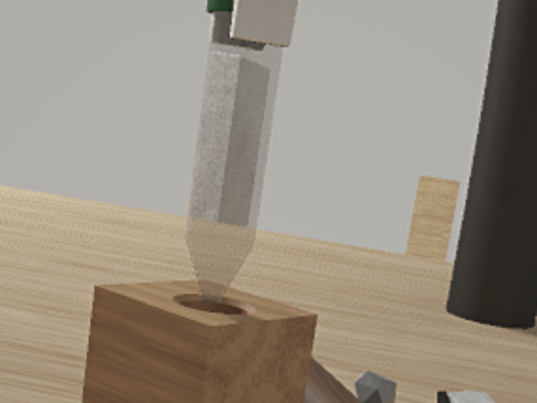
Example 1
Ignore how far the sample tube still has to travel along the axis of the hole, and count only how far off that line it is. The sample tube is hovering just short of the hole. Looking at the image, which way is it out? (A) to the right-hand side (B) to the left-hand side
B
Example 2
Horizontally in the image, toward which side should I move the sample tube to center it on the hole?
The right.
